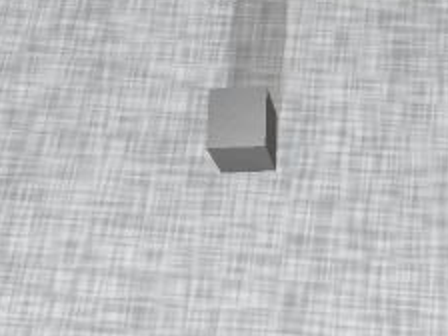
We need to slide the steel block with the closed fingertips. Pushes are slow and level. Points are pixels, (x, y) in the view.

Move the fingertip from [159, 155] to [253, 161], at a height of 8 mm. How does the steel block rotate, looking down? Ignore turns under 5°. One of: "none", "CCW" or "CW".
CCW
